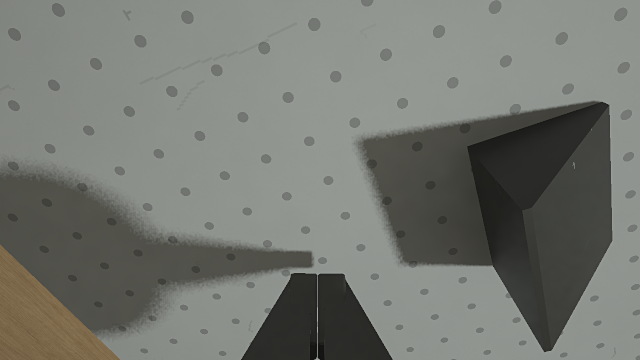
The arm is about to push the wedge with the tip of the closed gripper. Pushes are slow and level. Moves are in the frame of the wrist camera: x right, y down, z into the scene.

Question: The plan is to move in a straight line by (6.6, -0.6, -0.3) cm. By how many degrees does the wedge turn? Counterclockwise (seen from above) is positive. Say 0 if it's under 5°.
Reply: 38
